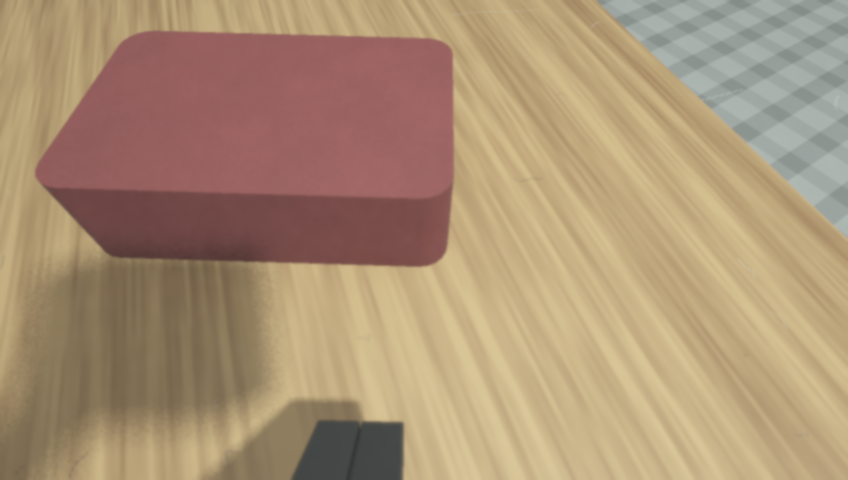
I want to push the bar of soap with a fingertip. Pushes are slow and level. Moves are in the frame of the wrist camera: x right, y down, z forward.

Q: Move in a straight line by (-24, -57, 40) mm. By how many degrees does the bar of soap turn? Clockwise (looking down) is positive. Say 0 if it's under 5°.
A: 0

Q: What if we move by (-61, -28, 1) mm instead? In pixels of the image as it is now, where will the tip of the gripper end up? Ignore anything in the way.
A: (8, 309)
